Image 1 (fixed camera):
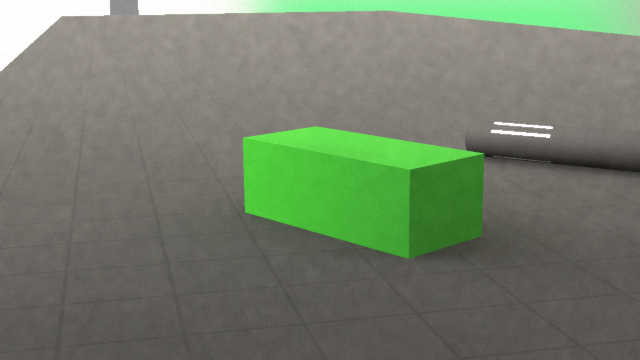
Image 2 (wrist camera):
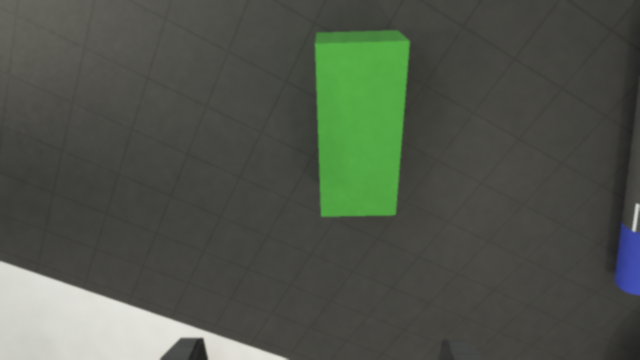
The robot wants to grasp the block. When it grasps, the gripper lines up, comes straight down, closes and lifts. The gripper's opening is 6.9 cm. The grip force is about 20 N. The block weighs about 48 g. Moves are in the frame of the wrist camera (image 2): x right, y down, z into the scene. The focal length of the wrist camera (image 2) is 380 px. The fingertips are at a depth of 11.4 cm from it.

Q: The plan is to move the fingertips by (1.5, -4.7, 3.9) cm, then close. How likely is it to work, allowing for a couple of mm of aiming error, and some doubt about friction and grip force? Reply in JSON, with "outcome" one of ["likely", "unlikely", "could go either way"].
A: {"outcome": "unlikely"}
